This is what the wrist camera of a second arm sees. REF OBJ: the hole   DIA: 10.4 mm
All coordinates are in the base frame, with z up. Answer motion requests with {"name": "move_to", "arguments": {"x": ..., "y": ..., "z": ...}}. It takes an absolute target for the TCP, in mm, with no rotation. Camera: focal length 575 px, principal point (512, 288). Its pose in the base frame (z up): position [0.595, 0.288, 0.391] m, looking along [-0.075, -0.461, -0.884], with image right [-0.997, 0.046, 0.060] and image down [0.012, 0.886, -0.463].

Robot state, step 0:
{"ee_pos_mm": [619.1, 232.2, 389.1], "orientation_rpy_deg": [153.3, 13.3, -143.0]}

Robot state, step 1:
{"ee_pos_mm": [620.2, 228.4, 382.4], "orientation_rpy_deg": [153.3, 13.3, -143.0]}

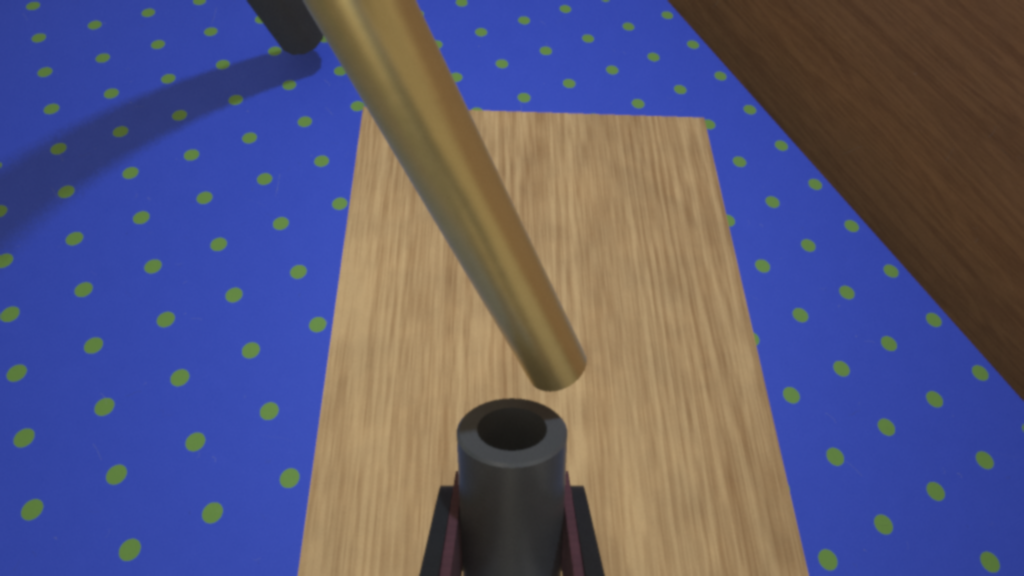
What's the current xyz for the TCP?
[620.2, 228.4, 382.4]

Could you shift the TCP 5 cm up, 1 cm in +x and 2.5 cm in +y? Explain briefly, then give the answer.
Now at [620.2, 228.4, 382.4]
Move by [10.0, 25.0, 50.0]
x: 620.2 + 10.0 = 630.2
y: 228.4 + 25.0 = 253.4
z: 382.4 + 50.0 = 432.4
Final answer: {"name": "move_to", "arguments": {"x": 630.2, "y": 253.4, "z": 432.4}}

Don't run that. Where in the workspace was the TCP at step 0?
[619.1, 232.2, 389.1]

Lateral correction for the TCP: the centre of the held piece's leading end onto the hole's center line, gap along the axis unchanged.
{"name": "move_to", "arguments": {"x": 627.5, "y": 232.6, "z": 385.7}}
